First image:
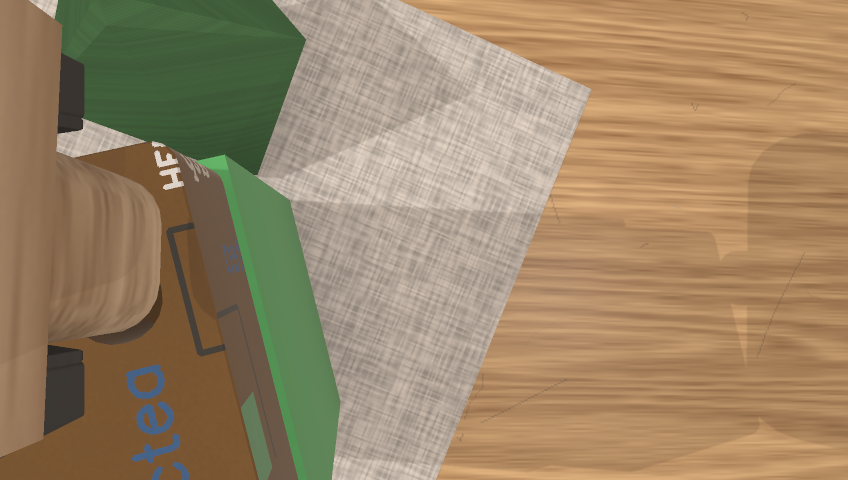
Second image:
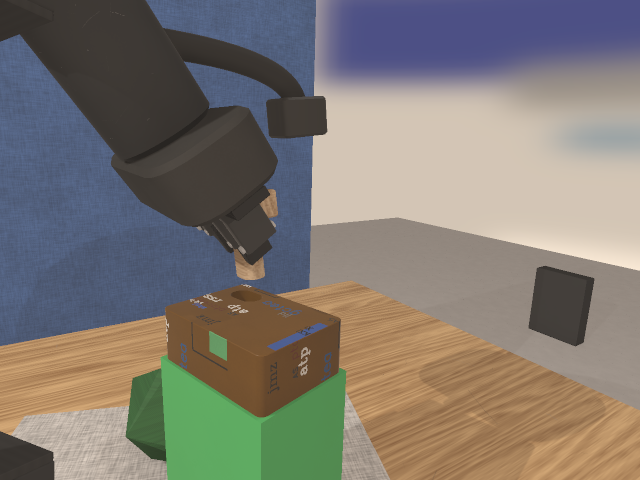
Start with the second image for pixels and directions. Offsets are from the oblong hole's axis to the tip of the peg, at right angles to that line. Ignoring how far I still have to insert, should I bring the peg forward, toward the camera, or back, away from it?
I should bring it forward.
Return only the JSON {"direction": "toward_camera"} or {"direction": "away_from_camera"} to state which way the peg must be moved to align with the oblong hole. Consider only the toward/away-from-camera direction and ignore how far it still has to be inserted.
{"direction": "toward_camera"}
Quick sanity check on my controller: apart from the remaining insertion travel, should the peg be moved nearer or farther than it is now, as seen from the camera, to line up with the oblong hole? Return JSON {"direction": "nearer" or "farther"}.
{"direction": "nearer"}
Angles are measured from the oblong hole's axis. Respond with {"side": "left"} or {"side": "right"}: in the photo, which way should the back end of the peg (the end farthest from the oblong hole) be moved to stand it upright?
{"side": "right"}
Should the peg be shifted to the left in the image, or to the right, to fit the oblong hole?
It should be shifted to the left.
